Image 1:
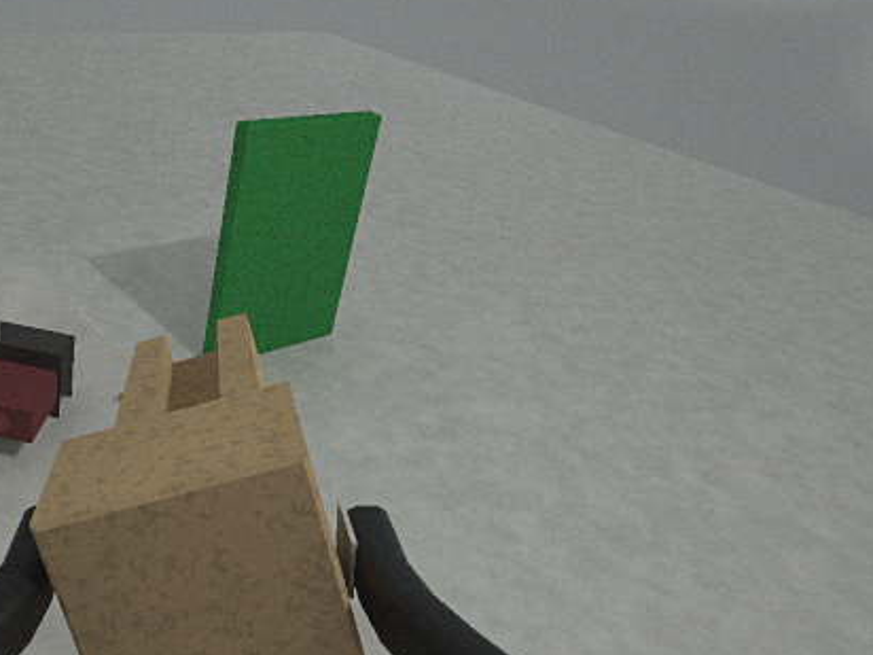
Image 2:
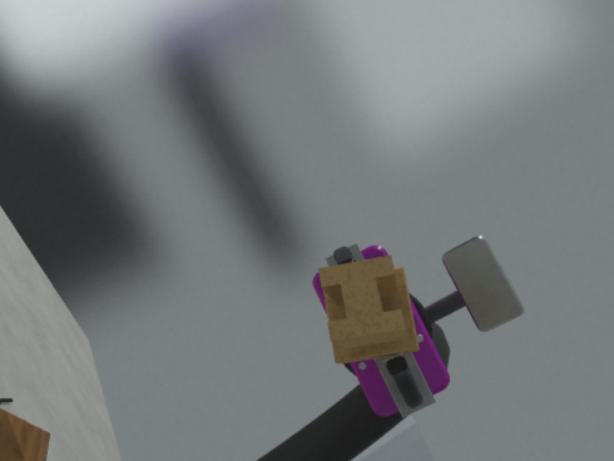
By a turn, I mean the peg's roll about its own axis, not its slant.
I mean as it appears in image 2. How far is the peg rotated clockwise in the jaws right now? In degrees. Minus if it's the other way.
16.2
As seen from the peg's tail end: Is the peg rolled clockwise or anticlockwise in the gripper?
anticlockwise
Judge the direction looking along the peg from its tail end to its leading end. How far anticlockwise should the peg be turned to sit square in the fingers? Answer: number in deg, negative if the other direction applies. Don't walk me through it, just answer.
-16.2
